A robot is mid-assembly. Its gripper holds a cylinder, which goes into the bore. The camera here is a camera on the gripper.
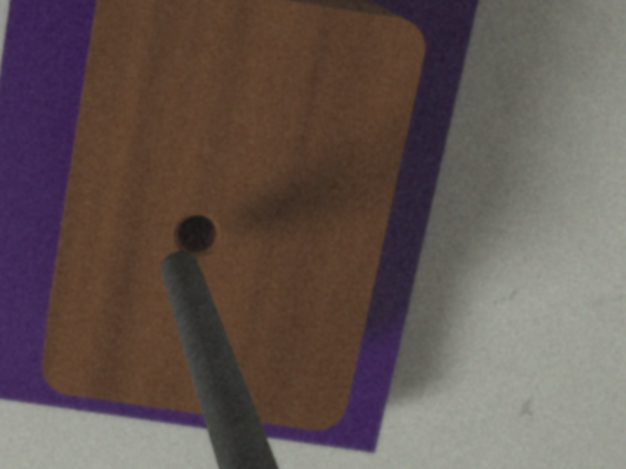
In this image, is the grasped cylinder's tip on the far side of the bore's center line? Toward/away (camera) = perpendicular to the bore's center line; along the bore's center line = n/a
Yes

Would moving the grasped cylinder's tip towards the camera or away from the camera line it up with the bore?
Towards
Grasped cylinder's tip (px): [180, 269]

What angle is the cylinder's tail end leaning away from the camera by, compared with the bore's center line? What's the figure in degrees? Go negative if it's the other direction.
1

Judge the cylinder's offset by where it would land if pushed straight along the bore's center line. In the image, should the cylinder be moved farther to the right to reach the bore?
Yes
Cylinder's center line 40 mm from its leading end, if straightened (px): [213, 435]
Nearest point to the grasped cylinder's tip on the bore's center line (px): [203, 255]
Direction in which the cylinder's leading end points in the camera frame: [-0.05, -0.24, 0.97]
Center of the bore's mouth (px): [197, 234]
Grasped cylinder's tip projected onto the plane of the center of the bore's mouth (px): [175, 248]
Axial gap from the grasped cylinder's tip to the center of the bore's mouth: 7.7 mm
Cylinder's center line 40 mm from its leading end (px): [237, 438]

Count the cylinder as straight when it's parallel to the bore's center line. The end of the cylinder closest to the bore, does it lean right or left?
It leans left.

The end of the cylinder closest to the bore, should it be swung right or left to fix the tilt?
It should be swung right.
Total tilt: 3 deg
